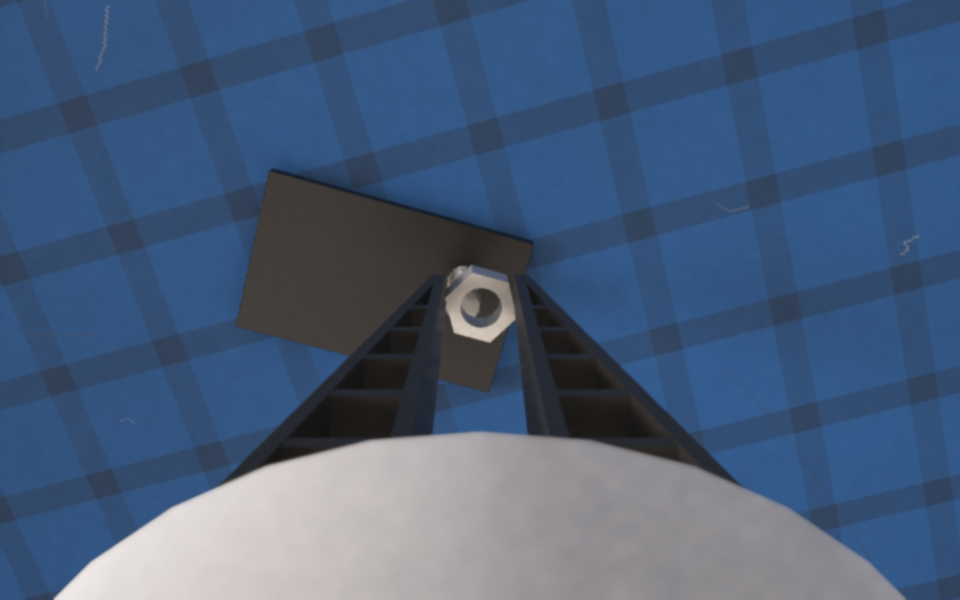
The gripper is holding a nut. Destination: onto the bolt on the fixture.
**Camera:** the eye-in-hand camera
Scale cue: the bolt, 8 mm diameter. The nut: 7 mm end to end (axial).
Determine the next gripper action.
Shift the nut 3.6 mm left and 3.8 mm away from the camera. Then guide it straight on.

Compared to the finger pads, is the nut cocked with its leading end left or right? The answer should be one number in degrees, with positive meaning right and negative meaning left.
-2

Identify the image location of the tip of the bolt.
[462, 305]

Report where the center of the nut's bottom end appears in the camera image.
[480, 298]

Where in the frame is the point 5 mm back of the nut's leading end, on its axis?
[480, 305]

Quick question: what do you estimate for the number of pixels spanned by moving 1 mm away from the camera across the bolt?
4.5

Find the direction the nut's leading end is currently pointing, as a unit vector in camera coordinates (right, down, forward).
[-0.03, -0.27, 0.96]

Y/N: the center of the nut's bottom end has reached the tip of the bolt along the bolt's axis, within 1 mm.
No

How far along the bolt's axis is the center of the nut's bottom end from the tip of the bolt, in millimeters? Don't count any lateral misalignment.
7.6 mm

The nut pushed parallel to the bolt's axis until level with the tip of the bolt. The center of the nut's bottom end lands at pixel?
[480, 289]

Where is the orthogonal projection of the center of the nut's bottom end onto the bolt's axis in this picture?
[461, 315]
